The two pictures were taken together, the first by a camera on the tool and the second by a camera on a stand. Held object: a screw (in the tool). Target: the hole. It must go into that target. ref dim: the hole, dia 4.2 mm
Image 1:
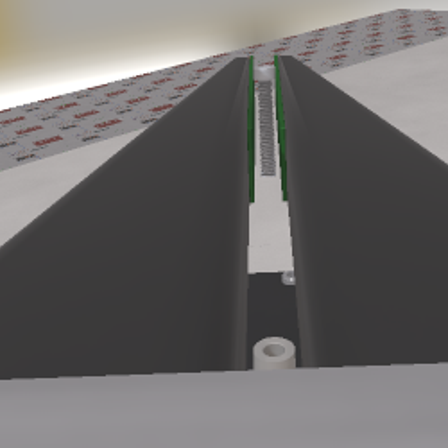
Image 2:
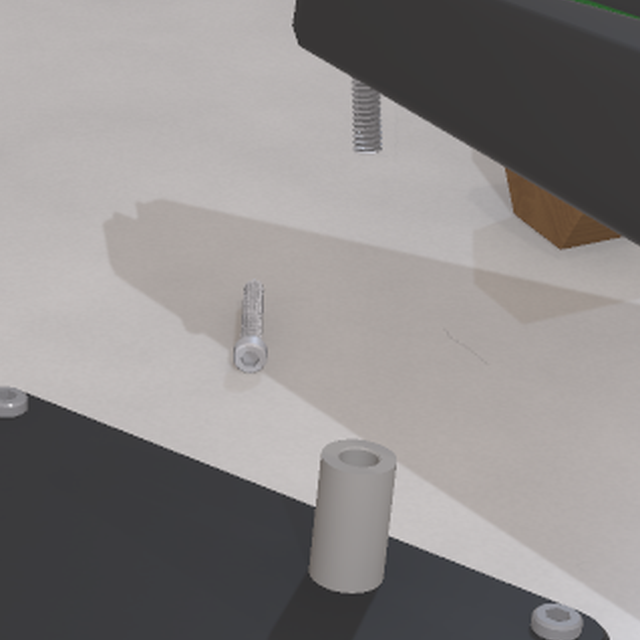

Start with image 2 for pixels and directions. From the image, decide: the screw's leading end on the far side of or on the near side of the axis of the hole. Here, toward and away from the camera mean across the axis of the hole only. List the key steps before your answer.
Image 2: tip at [367, 150], hole at [359, 456]
Image 1: tip at [268, 176], hole at [274, 349]
Let g be the gap along the axis, d the offset away from image 2's camera, and s the offset to the right in image 2
s ≈ -2.5 mm
In image 2 it looks 30.1 mm out along the axis: 0.89 g + 0.45 d = 30.1
In image 1 it looks 0.2 mm across the axis (right is positive): 0.87 d + 0.49 s = 0.2
Solving: g = 33.0 mm, d = 1.6 mm
Final answer: far side
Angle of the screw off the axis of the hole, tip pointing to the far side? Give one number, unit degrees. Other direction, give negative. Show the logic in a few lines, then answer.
Tip at [367, 150]
10 mm back along its center line: [365, 53]
If it were straight, that would be at [378, 55]
The difference has a component of 2.0 px to the far side
At about 3.02 px/mm, that's 2.0 / 3.02 = 0.7 mm
Its rear end leans asin(0.7 / 10) = 4° that way, so its tip points to the near side
Final answer: -4
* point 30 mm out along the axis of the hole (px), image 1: [268, 197]
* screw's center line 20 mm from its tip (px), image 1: [264, 69]
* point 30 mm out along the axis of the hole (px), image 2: [389, 186]
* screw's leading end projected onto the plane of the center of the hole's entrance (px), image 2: [335, 447]
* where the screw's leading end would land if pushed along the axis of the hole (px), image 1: [274, 340]
